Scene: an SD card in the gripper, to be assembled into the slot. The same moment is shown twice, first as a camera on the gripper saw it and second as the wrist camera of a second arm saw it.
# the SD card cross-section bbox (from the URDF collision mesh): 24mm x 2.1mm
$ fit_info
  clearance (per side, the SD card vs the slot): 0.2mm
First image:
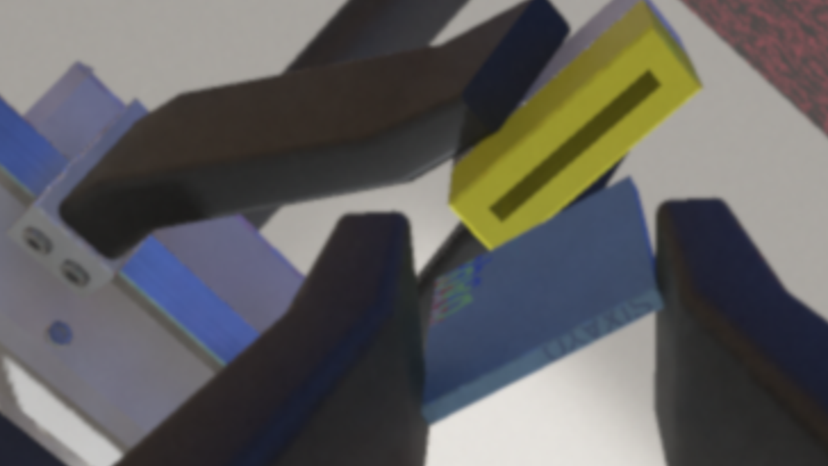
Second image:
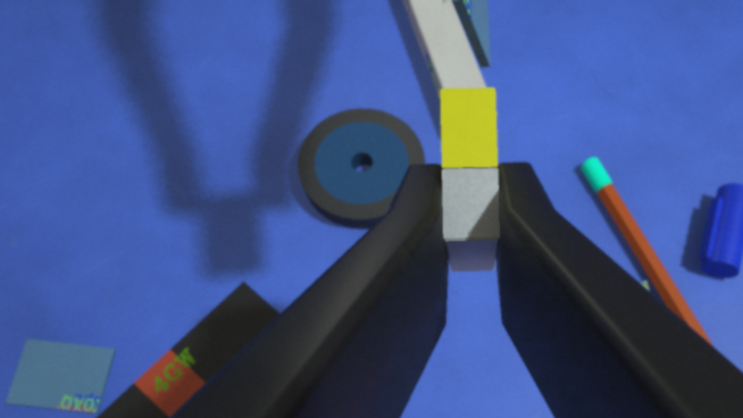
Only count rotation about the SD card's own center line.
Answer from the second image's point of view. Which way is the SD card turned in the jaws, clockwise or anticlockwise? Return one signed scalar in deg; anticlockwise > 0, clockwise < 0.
-27
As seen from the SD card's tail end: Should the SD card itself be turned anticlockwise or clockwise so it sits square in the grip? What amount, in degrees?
27° clockwise
